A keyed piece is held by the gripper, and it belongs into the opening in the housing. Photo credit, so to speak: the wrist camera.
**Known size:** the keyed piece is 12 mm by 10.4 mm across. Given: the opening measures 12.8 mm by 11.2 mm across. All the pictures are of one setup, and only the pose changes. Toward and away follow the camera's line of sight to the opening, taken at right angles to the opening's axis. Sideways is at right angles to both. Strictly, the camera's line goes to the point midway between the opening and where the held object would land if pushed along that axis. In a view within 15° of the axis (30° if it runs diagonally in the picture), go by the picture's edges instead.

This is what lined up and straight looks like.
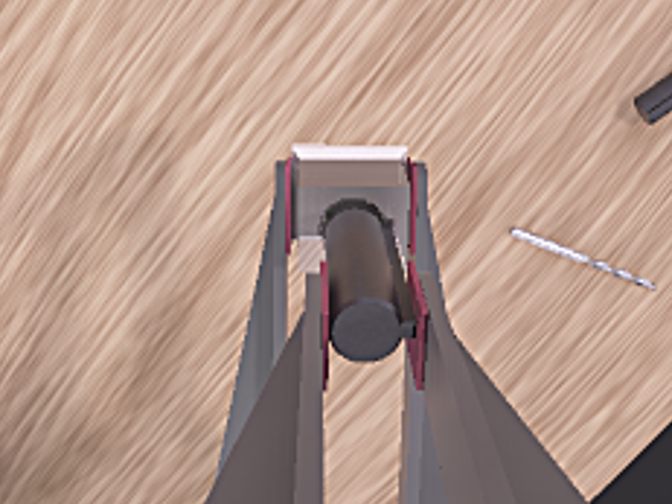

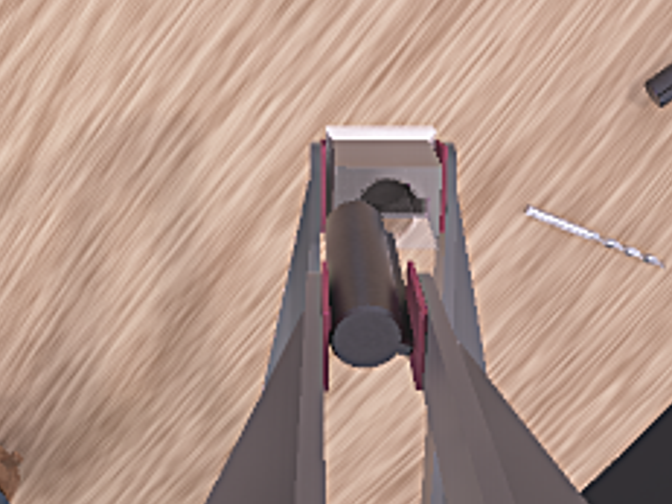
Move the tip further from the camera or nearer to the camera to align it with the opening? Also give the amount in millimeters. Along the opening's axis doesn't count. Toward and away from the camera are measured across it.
Further, 1.8 mm
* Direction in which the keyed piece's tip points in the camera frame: [0.00, -0.30, 0.95]

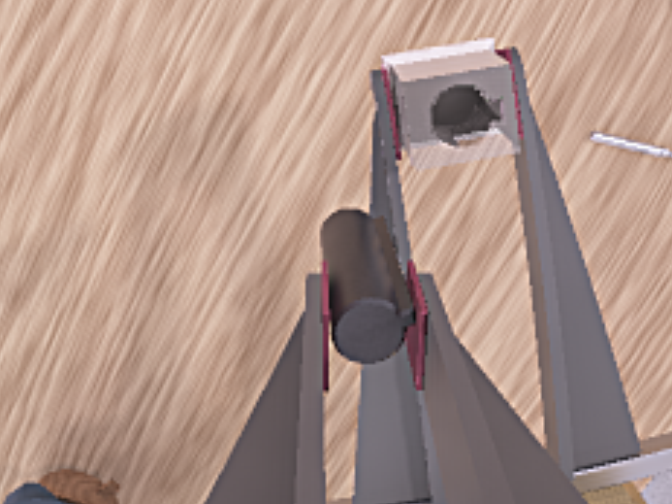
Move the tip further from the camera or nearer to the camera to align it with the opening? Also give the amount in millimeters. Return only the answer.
Nearer, 10.7 mm
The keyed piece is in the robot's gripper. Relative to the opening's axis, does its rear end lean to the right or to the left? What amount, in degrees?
Right, 2 deg
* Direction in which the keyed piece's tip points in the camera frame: [-0.03, -0.24, 0.97]

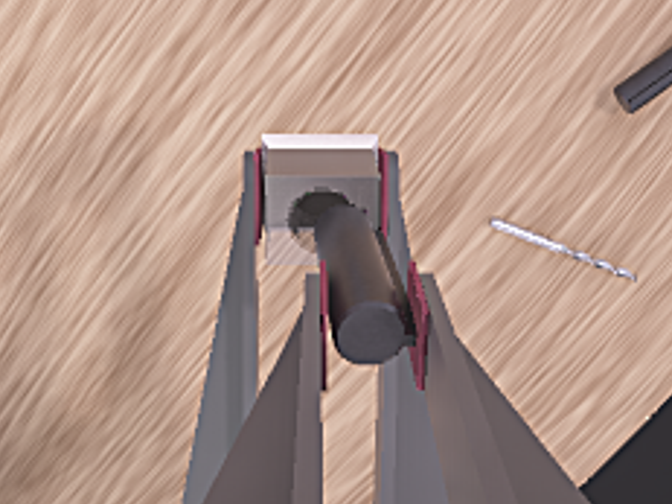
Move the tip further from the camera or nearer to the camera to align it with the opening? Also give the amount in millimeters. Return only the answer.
Nearer, 1.9 mm
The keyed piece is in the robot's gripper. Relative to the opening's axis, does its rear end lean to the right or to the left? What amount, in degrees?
Right, 3 deg
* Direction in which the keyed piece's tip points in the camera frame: [-0.07, -0.27, 0.96]

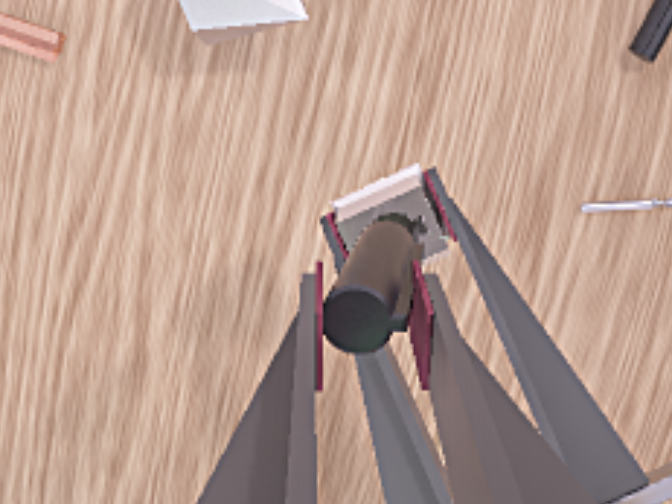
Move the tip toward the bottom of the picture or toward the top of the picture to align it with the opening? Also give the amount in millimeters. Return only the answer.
Down, 5.1 mm
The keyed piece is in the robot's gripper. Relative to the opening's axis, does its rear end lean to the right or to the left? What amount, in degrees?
Left, 7 deg
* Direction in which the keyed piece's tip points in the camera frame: [0.20, -0.12, 0.97]

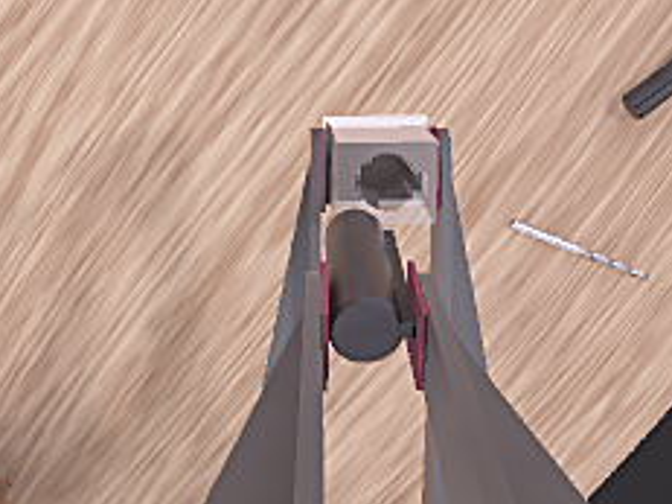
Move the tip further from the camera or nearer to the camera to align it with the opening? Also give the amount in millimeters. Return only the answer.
Nearer, 1.9 mm
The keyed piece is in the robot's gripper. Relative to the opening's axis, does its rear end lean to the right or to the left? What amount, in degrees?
Left, 3 deg
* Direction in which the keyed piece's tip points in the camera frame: [0.01, -0.23, 0.97]

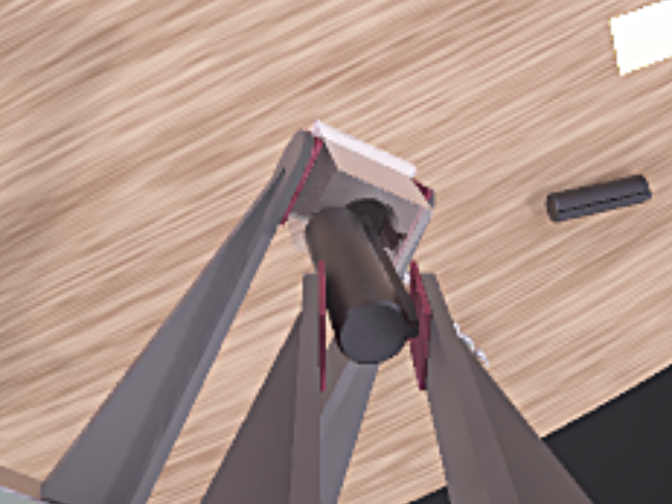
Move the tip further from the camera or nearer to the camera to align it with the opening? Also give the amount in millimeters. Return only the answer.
Further, 2.5 mm
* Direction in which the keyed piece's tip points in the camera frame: [-0.12, -0.25, 0.96]

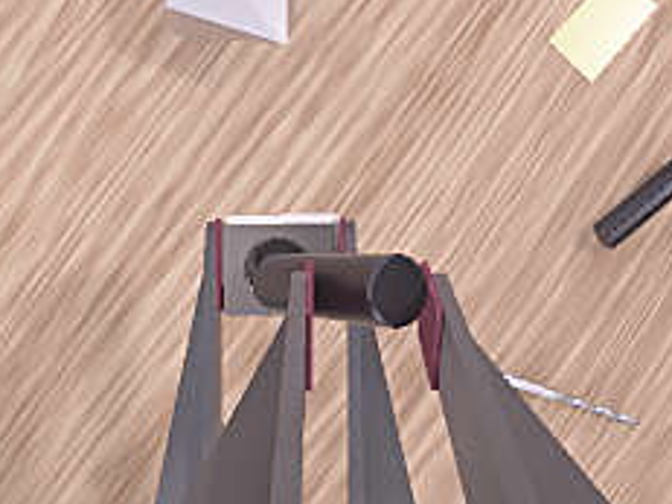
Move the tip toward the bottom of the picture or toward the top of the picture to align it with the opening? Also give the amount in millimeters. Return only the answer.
Up, 2.1 mm
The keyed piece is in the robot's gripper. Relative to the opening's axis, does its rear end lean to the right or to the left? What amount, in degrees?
Right, 30 deg
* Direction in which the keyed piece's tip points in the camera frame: [-0.49, 0.14, 0.86]
